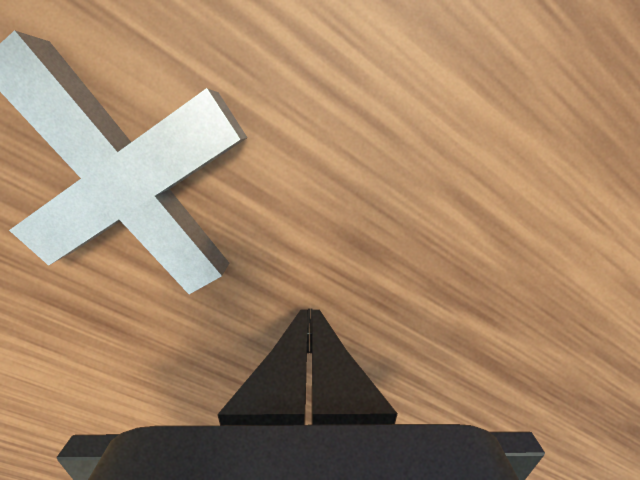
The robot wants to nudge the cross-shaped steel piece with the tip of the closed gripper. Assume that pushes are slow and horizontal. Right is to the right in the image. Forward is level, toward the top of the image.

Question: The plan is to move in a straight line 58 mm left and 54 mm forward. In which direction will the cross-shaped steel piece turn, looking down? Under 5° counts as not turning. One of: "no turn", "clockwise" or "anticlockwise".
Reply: clockwise

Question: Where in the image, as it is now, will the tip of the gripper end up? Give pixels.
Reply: [154, 207]

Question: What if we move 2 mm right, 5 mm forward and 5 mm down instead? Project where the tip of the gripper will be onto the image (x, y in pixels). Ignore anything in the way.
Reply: [314, 302]
